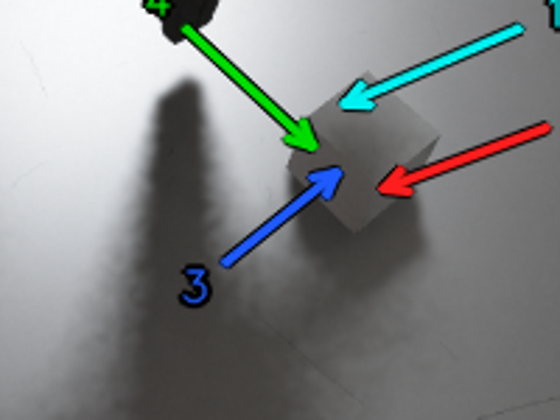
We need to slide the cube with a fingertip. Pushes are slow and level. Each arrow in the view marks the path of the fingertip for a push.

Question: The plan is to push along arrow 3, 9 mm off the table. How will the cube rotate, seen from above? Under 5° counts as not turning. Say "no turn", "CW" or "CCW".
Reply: no turn

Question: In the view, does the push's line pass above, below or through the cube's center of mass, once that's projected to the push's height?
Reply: Through it

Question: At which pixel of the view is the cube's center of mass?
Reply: (361, 151)

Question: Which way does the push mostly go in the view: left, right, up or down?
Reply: right
